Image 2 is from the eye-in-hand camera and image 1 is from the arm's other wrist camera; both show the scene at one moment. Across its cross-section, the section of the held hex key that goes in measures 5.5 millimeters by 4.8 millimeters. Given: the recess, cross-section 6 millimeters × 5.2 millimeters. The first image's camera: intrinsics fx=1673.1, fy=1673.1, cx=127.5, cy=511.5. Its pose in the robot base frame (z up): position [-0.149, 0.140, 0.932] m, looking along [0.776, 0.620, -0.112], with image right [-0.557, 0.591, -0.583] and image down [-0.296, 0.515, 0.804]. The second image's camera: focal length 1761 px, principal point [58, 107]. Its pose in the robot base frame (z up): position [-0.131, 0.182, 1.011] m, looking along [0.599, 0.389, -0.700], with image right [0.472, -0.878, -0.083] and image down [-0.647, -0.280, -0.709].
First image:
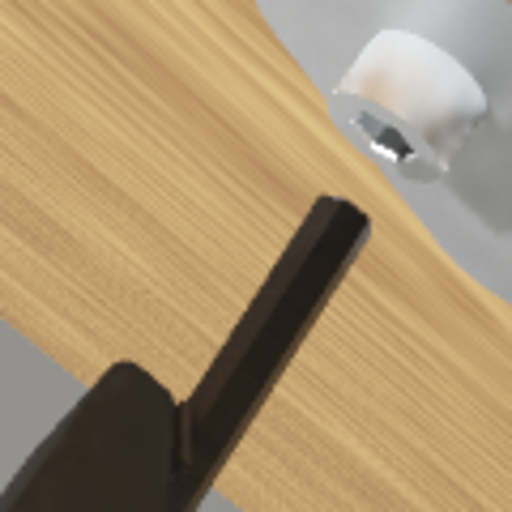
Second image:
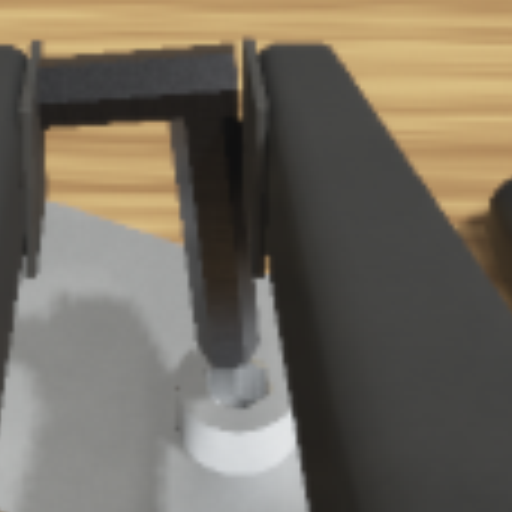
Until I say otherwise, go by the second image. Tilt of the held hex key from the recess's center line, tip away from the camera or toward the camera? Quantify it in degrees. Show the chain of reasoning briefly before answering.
Tip at [228, 347]
30 mm back along its center line: [204, 119]
If it were straight, that would be at [222, 105]
The difference has a component of 13.2 px toward the camera
At about 9.29 px/mm, that's 13.2 / 9.29 = 1.4 mm
Its back end leans asin(1.4 / 30) = 3° that way, so its tip points away from the camera
=> Away, 3°
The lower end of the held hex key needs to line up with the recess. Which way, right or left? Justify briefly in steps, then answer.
Tip at [228, 347], recess at [238, 380]
Gap along the axis ≈ 7.6 mm
Pushed straight in, it lands at [230, 397]
Its miss has a component of 8.3 px left
Scale that way ≈ 10.97 px/mm
Offset = 8.3 / 10.97 = 0.8 mm
=> Right
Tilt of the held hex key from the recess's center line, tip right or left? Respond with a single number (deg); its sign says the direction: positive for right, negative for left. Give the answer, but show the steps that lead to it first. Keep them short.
Tip at [228, 347]
30 mm back along its center line: [204, 119]
If it were straight, that would be at [222, 105]
The difference has a component of 18.3 px left
At about 13.2 px/mm, that's 18.3 / 13.2 = 1.4 mm
Its back end leans asin(1.4 / 30) = 3° that way, so its tip points right
=> 3
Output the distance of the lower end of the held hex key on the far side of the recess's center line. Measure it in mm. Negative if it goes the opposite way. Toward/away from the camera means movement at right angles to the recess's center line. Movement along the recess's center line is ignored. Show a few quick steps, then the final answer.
The second image: tip at [228, 347], recess at [238, 380]
The first image: tip at [347, 211], recess at [383, 138]
Let g be the gap along the axis, d the offset away from the second image's camera, and s the offset to the right in the second image
s ≈ -0.8 mm
In the second image it looks 2.9 mm out along the axis: 0.59 g + 0.8 d = 2.9
In the first image it looks 6.4 mm out along the axis: 0.93 g + 0.36 d - 0.08 s = 6.4
Solving: g = 7.6 mm, d = -2.0 mm
=> -2.0
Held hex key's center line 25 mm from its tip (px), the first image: [187, 462]
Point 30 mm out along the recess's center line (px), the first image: [176, 423]
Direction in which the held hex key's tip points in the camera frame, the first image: [0.53, -0.83, 0.15]
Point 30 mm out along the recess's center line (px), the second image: [233, 155]
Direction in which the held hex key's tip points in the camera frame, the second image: [0.13, 0.67, 0.73]
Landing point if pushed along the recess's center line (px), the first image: [399, 140]
